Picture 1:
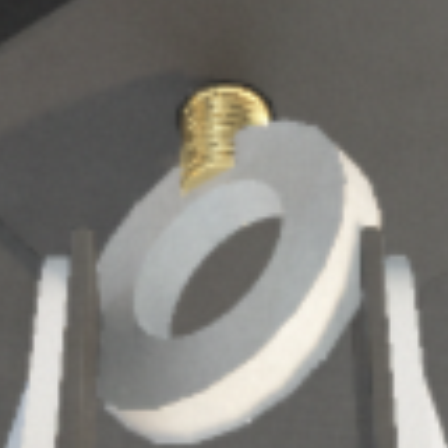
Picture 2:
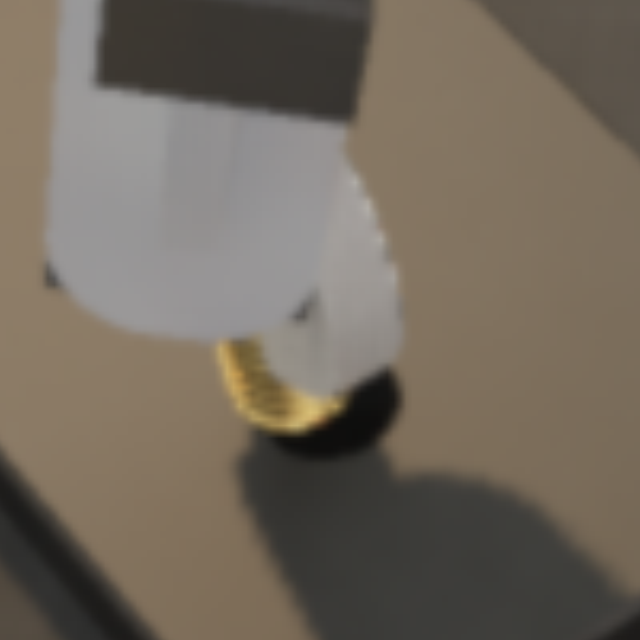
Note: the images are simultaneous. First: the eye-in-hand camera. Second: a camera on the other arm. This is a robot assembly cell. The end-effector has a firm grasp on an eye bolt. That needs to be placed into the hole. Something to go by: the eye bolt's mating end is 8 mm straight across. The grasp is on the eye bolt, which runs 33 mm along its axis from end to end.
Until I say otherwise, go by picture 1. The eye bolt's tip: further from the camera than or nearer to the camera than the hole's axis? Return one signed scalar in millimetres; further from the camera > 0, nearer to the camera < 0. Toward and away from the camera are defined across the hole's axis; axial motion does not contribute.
-2.0
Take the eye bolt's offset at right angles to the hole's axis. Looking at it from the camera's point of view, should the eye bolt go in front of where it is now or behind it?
behind
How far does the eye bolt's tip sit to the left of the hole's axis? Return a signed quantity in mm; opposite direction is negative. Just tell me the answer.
0.0
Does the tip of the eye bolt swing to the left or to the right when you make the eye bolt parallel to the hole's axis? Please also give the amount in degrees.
left, 0.1°
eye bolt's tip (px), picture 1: (225, 118)
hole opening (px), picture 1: (225, 120)
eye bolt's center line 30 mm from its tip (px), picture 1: (224, 377)
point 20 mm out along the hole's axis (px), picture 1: (225, 278)
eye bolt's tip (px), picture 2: (292, 383)
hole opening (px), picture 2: (329, 403)
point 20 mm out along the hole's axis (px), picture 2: (276, 194)
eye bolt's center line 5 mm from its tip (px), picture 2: (278, 333)
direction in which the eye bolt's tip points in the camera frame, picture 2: [-0.03, 0.55, 0.83]
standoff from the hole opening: 2.2 mm
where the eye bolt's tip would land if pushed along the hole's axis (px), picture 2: (297, 404)
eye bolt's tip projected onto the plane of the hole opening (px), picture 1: (225, 103)
